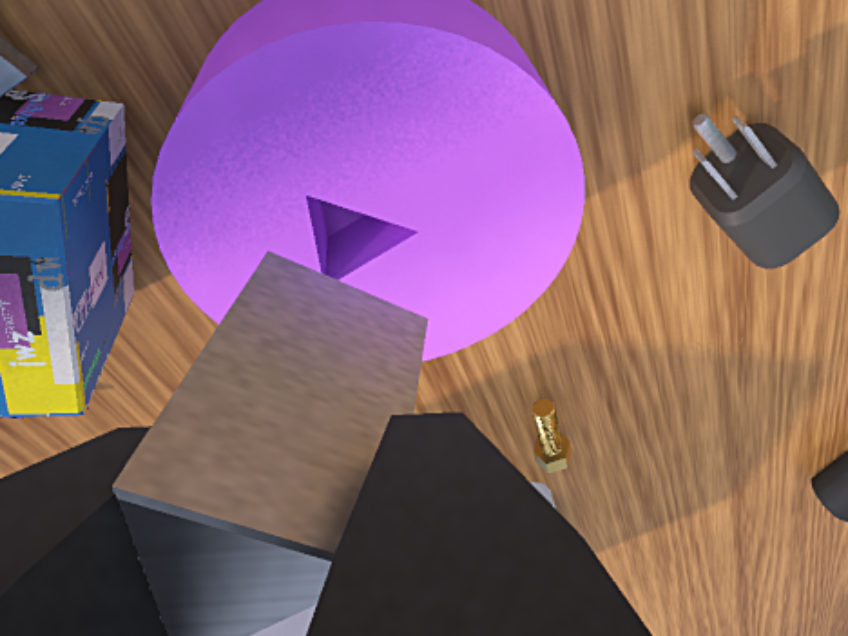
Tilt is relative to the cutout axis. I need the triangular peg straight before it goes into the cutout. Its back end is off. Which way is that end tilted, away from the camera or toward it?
Toward the camera.

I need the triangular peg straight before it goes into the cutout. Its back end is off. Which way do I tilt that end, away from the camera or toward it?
Away from the camera.

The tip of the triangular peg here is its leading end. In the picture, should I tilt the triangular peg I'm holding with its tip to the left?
Yes

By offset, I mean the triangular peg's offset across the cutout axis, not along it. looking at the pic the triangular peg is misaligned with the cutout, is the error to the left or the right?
to the left

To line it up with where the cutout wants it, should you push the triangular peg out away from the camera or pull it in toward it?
Push out

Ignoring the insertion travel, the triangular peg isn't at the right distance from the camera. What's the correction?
Move it farther from the camera.

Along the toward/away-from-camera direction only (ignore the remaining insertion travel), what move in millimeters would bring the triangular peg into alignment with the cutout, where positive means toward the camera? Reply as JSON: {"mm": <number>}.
{"mm": -15.6}
